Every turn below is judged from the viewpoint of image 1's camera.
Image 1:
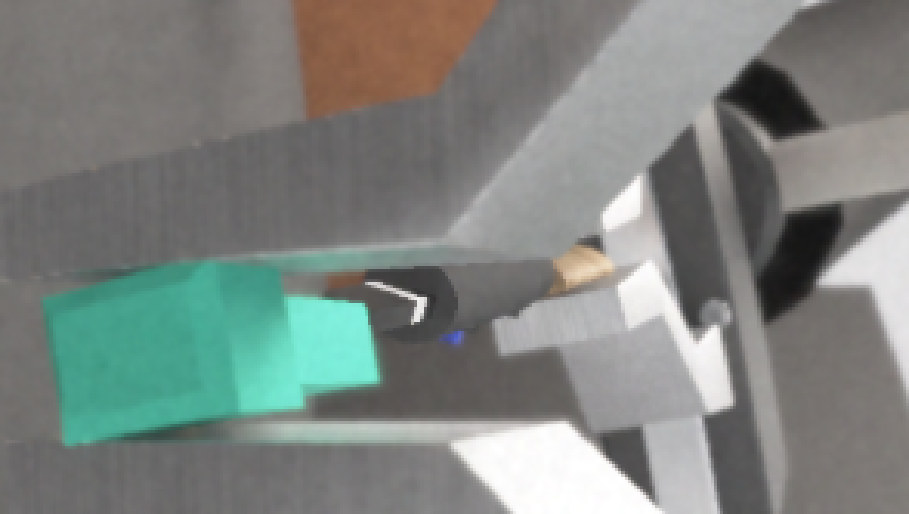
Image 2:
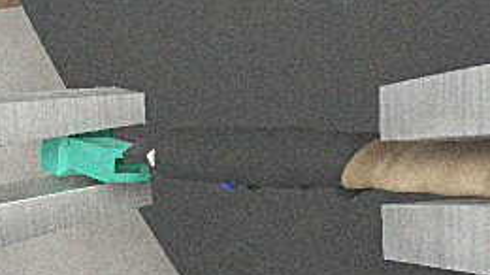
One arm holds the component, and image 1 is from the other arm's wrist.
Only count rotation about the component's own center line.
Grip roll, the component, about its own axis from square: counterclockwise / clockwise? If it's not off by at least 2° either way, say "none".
clockwise
